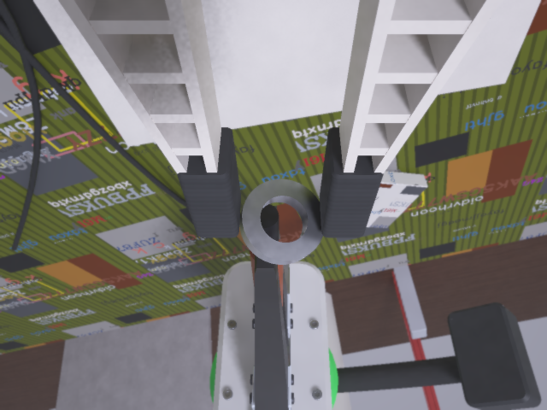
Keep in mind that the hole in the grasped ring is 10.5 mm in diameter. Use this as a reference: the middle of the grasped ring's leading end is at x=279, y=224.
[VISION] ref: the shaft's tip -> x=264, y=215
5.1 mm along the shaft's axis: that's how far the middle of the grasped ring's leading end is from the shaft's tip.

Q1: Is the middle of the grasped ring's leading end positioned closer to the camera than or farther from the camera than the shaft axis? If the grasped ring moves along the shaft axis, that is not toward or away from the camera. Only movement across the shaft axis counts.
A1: Closer
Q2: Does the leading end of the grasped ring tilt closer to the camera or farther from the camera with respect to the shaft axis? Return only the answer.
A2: Farther
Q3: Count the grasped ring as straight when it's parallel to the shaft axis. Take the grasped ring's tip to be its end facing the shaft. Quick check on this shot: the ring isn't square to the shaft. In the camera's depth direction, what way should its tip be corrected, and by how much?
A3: Toward the camera, 15°
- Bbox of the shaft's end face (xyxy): [250, 203, 278, 227]
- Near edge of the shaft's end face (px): x=264, y=228
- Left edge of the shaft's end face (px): x=250, y=216
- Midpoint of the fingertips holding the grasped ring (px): x=280, y=214
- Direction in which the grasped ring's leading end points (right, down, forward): [-0.23, 0.31, 0.92]
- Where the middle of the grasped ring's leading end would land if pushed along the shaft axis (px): x=279, y=235
